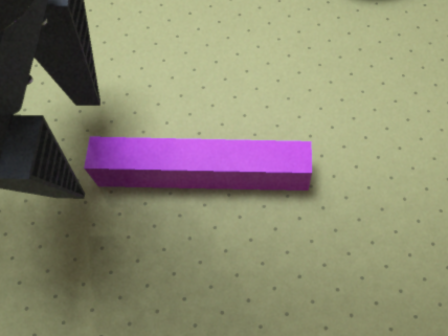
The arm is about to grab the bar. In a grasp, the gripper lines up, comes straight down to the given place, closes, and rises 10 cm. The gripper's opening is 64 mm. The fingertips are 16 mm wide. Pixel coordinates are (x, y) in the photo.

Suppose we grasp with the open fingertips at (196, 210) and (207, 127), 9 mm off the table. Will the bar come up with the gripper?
Yes.
